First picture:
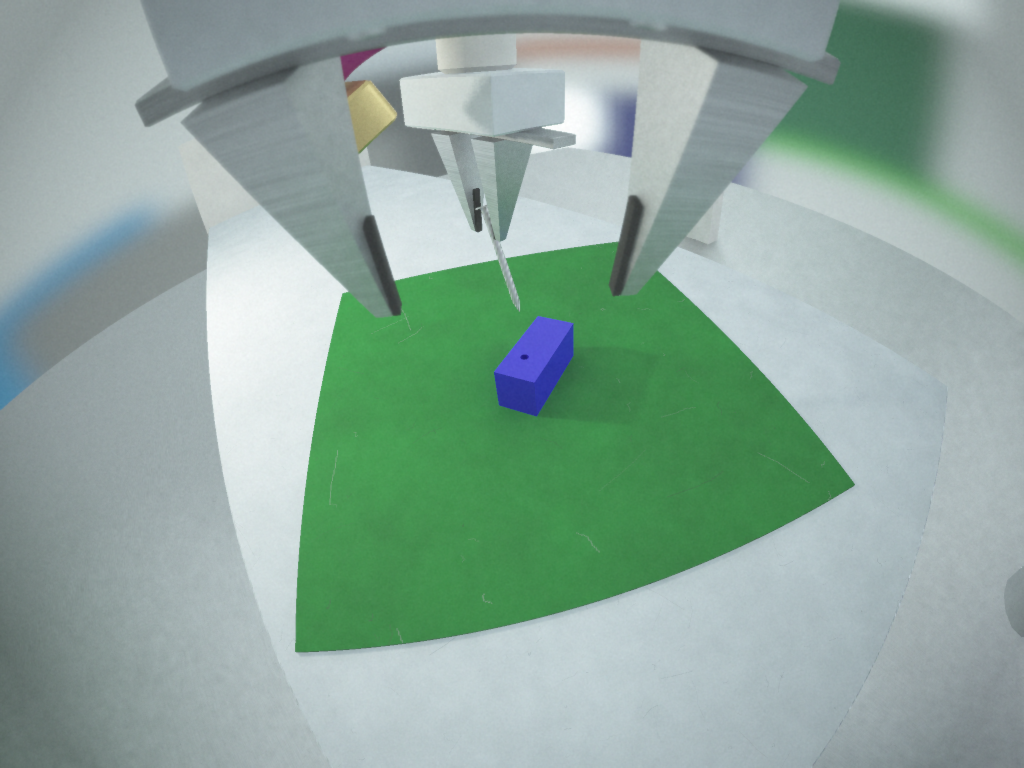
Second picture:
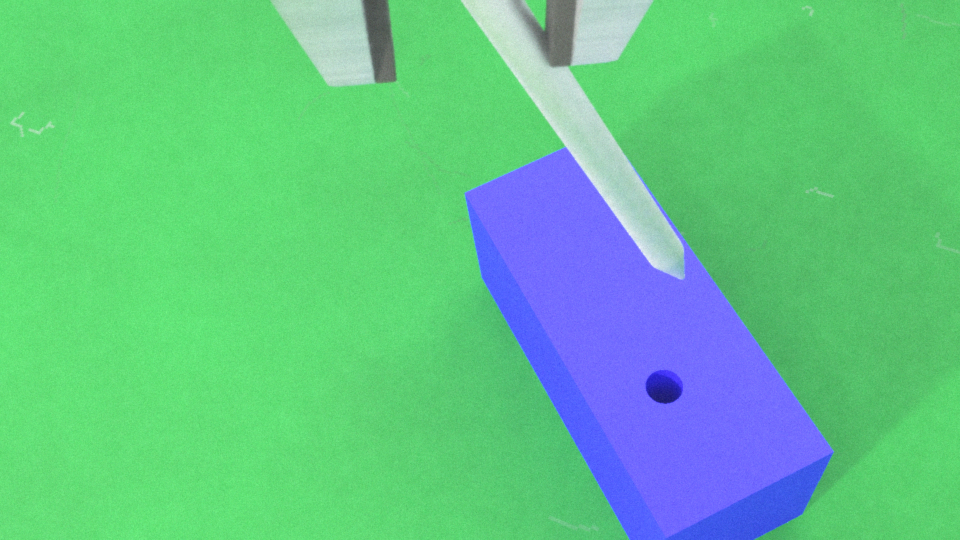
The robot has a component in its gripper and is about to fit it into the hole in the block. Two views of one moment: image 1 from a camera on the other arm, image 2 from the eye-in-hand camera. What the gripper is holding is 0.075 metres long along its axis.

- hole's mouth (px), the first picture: (524, 357)
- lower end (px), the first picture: (519, 311)
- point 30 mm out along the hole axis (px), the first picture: (521, 323)
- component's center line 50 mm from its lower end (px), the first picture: (495, 241)
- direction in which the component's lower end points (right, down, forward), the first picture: [0.31, 0.86, 0.40]
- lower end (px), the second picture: (682, 277)
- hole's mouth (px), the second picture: (664, 386)
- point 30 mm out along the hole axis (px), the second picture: (673, 304)
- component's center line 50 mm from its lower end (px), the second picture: (541, 71)
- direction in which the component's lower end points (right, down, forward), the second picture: [0.45, 0.44, 0.78]
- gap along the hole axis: 40.3 mm
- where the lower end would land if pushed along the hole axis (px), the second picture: (668, 393)
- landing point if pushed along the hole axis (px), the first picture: (523, 358)
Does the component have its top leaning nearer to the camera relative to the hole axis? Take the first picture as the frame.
no
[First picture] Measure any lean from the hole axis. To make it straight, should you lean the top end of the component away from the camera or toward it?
toward
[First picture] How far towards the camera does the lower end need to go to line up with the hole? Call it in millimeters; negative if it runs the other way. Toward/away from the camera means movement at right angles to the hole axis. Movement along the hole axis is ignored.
-1.2
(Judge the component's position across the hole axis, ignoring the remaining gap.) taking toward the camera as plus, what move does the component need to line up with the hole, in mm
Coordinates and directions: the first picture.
-1.2 mm
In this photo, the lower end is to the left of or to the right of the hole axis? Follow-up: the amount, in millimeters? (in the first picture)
left, 0.6 mm
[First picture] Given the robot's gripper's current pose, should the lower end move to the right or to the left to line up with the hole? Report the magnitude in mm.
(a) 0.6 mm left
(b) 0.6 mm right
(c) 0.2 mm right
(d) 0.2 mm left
b
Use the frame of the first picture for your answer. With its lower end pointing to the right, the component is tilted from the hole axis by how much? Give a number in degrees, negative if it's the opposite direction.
13
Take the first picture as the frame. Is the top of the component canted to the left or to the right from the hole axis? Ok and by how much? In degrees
left, 13°
